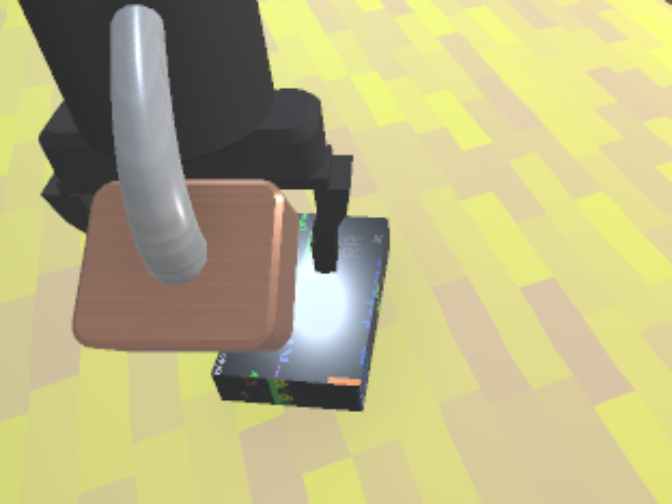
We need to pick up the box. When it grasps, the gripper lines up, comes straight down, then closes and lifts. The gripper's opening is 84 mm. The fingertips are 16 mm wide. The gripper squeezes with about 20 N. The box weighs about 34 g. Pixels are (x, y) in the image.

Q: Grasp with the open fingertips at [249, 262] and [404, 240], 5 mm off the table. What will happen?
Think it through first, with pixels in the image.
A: Way in: clear.
The fingers overlap it by 17 mm from their tips.
Width at the pads: 68 mm
Once gripped, the pads press on it about 10° from head-on.
Weight: about 34 g
Center of mass: [312, 301], 39 mm horizontally from the middle of where it's gripped
The pads can hold that.
Answer: It's held firmly, and lifts cleanly.
